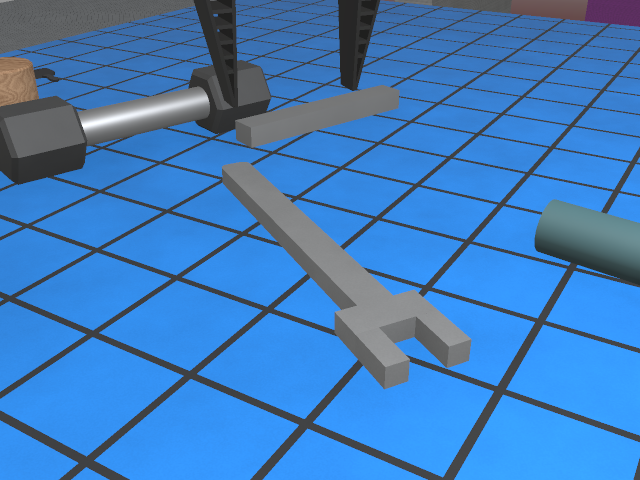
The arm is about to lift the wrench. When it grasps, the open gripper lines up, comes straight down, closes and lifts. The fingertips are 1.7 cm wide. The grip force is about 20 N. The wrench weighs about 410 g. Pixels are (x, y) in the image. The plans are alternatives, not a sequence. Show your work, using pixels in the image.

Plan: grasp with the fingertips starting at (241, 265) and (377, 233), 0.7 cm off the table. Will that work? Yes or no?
Way in: clear.
The fingers overlap it by 0.4 cm from their tips.
Width at the pads: 1.8 cm
Once gripped, the pads press on it head-on.
Weight: about 410 g
Center of mass: (317, 253), 0.3 cm horizontally from the middle of where it's gripped
The pads can hold that.
Answer: Yes

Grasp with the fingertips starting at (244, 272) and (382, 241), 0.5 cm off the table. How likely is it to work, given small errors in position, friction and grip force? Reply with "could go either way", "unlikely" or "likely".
Way in: clear.
The fingers overlap it by 0.6 cm from their tips.
Width at the pads: 1.8 cm
Once gripped, the pads press on it head-on.
Weight: about 410 g
Center of mass: (317, 253), 0.1 cm horizontally from the middle of where it's gripped
The pads can hold that.
Answer: likely

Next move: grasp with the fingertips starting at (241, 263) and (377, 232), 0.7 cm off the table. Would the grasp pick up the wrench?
Way in: clear.
The fingers overlap it by 0.4 cm from their tips.
Width at the pads: 1.8 cm
Once gripped, the pads press on it head-on.
Weight: about 410 g
Center of mass: (317, 253), 0.5 cm horizontally from the middle of where it's gripped
The pads can hold that.
Answer: Yes

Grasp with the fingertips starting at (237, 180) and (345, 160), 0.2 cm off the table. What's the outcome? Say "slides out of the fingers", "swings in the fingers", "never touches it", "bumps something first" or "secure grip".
Way in: a finger hits the wrench at (238, 172).
Answer: bumps something first

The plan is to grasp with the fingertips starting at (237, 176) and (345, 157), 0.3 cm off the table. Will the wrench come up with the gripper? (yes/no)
Way in: a finger hits the wrench at (238, 171).
Answer: no
